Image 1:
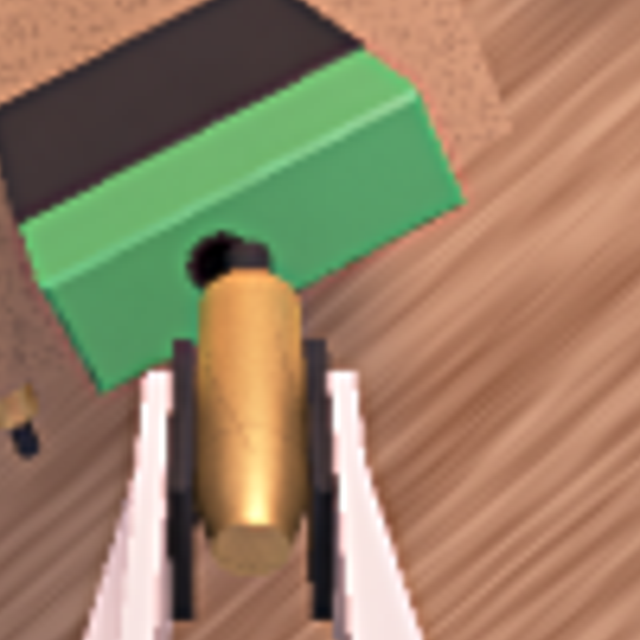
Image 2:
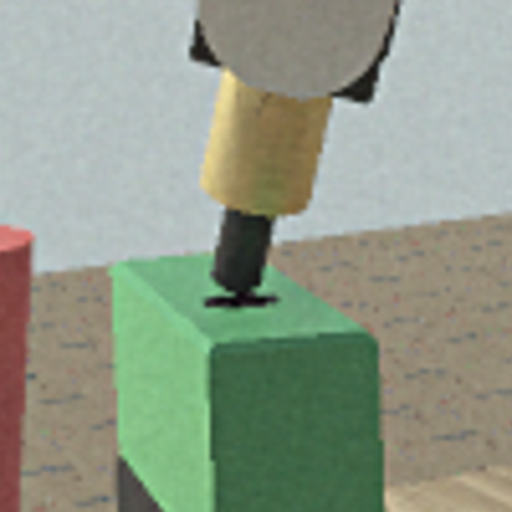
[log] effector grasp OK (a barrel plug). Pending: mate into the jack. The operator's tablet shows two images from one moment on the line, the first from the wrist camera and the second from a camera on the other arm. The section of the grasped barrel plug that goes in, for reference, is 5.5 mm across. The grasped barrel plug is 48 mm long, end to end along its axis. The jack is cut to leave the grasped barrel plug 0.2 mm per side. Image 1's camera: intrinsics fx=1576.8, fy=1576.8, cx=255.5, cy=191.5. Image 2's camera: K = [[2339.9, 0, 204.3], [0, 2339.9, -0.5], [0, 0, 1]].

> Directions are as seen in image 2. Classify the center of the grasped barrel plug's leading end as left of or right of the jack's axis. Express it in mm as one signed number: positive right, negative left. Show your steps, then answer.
Leading end at (234, 285), jack at (240, 300)
Gap along the axis ≈ 1.0 mm
Pushed straight in, it lands at (235, 294)
Its miss has a component of 5.6 px left
Scale that way ≈ 9.57 px/mm
Offset = 5.6 / 9.57 = 0.6 mm
So: -0.6
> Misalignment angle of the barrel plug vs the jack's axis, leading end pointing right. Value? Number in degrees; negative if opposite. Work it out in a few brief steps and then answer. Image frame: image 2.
Leading end at (234, 285)
20 mm back along its center line: (272, 112)
If it were straight, that would be at (226, 96)
The difference has a component of 44.6 px right
At about 9.66 px/mm, that's 44.6 / 9.66 = 4.6 mm
Its back end leans asin(4.6 / 20) = 13° that way, so its leading end points left
So: -13
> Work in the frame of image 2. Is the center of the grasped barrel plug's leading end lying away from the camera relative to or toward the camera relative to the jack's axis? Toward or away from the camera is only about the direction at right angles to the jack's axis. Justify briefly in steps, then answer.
Image 2: leading end at (234, 285), jack at (240, 300)
Image 1: leading end at (248, 254), jack at (219, 263)
Let g be the gap along the axis, d the offset away from image 2's camera, and s the offset to the right in image 2
s ≈ -0.6 mm
In image 2 it looks 1.6 mm out along the axis: 0.98 g + 0.19 d = 1.6
In image 1 it looks 3.6 mm across the axis (right is positive): 0.95 d - 0.3 s = 3.6
Solving: g = 0.9 mm, d = 3.6 mm
So: Away
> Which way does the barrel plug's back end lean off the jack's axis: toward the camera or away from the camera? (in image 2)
Toward
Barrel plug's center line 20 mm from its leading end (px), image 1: (249, 361)
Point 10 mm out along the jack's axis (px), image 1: (238, 293)
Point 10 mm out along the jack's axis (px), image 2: (236, 205)
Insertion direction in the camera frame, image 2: [0.04, 1.00, 0.06]
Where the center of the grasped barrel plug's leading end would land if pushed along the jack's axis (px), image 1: (246, 251)
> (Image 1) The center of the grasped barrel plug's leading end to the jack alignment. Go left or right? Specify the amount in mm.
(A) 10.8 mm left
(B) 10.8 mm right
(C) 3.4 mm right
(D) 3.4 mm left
D
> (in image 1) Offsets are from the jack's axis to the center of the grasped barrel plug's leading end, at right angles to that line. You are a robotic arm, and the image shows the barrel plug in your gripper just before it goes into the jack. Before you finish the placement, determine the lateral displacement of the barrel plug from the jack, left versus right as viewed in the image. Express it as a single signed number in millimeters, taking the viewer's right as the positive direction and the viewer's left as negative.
+3.4 mm
